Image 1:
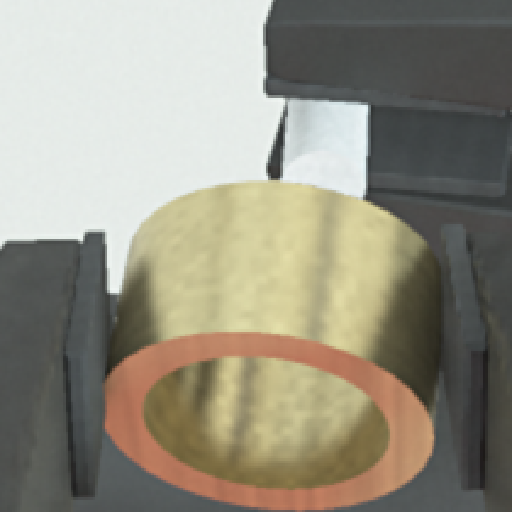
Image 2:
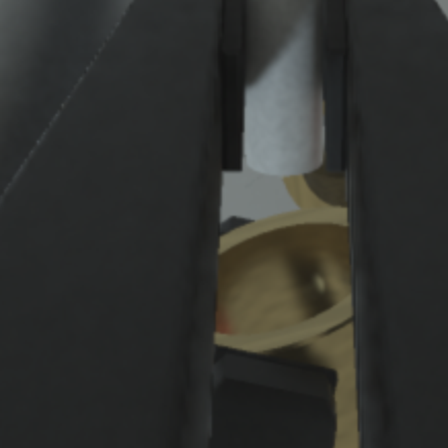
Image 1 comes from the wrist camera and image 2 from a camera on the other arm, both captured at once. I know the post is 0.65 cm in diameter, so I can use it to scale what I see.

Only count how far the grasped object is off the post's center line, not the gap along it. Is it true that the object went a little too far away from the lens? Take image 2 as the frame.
Yes

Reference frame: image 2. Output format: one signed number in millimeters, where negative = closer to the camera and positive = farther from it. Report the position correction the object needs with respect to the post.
-2.3

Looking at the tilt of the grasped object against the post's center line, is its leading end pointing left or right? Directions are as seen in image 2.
left

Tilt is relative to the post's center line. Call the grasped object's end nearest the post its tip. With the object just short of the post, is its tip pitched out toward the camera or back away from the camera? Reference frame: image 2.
Out toward the camera

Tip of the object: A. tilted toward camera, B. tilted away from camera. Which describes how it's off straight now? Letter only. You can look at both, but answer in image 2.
A

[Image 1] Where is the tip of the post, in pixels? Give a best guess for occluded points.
(323, 185)

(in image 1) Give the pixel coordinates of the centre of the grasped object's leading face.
(286, 276)

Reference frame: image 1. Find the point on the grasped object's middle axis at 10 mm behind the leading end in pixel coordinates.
(270, 391)

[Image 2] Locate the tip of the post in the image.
(284, 160)

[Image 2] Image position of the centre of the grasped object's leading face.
(278, 276)

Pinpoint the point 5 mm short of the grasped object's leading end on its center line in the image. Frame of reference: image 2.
(294, 322)

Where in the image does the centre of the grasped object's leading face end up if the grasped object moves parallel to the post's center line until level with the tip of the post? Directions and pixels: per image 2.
(278, 150)

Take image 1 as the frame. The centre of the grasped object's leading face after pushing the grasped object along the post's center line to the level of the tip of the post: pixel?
(293, 179)
